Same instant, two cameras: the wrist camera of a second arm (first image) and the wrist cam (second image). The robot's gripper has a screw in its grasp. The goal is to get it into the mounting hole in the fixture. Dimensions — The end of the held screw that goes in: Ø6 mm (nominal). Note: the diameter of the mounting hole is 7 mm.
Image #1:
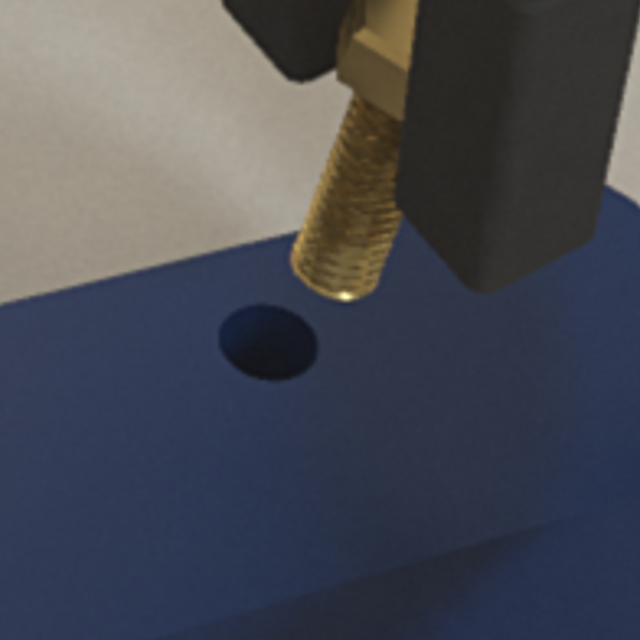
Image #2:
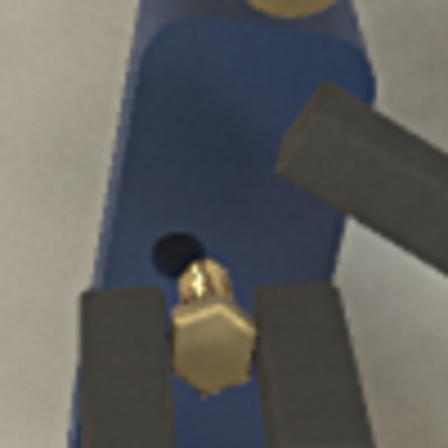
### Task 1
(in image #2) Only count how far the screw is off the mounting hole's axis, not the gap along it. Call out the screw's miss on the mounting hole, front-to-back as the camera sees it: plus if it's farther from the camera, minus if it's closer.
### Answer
-1 mm

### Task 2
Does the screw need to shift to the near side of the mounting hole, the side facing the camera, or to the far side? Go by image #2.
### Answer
far

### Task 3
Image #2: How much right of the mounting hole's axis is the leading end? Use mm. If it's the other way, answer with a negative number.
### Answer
3

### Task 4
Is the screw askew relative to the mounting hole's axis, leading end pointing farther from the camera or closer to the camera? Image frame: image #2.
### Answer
farther

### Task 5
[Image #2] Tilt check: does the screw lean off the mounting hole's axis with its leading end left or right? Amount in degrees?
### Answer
left, 1 deg
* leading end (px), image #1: (332, 270)
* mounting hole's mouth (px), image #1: (268, 342)
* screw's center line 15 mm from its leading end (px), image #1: (398, 101)
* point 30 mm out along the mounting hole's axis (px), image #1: (327, 22)
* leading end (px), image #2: (205, 283)
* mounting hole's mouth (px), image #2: (178, 256)
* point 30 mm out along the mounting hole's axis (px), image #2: (180, 389)
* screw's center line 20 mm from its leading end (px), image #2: (212, 347)
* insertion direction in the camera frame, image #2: [0.04, -0.39, 0.92]
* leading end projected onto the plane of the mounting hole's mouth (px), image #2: (204, 245)
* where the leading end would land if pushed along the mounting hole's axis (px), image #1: (313, 365)
